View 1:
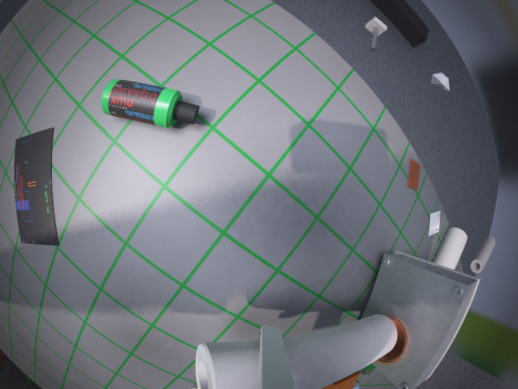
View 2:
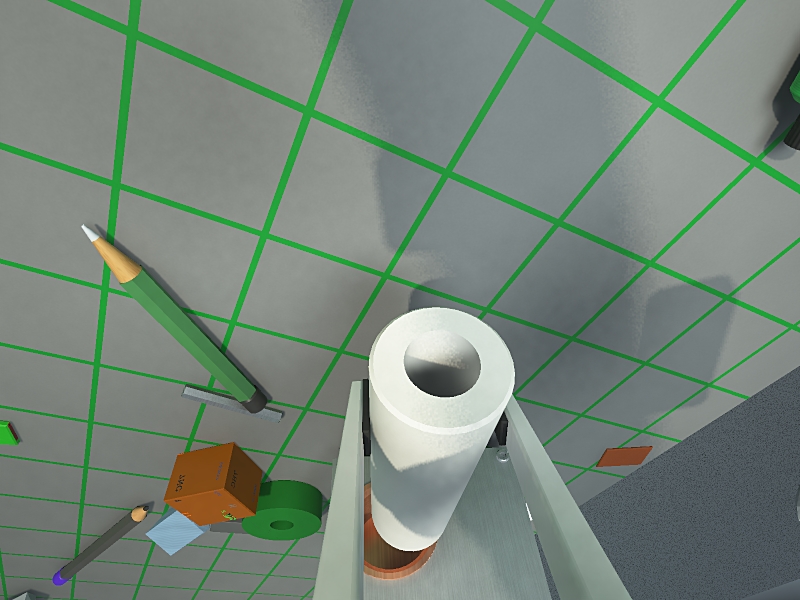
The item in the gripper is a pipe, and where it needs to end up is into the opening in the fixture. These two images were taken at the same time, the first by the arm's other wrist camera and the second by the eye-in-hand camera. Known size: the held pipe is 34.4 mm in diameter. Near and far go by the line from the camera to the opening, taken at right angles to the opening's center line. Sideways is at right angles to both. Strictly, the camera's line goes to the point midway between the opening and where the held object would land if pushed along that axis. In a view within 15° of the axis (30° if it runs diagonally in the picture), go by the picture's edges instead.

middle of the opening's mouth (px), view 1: (385, 340)
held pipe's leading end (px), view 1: (377, 335)
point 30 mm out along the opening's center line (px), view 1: (359, 349)
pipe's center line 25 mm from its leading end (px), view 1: (358, 344)
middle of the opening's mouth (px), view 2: (390, 524)
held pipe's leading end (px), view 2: (410, 507)
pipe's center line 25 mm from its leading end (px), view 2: (413, 491)
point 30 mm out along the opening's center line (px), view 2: (388, 495)
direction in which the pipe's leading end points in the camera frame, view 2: [-0.04, 0.62, 0.78]
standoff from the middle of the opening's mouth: 15 mm
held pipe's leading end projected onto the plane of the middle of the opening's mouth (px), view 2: (409, 522)
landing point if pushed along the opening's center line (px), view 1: (389, 331)
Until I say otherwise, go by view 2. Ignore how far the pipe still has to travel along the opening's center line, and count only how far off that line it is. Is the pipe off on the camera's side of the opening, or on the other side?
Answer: the other side
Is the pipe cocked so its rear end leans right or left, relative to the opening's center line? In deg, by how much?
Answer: 3 deg right
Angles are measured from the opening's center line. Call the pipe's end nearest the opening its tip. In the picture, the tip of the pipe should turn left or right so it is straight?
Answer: right
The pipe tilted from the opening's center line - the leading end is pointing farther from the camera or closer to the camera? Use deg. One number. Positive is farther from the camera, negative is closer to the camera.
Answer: 9
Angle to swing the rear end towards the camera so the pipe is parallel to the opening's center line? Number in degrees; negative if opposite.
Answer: -9
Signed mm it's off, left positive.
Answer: -9 mm
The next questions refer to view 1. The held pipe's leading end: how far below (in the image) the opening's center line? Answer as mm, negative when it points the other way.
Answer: -6
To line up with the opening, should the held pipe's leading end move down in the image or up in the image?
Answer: down
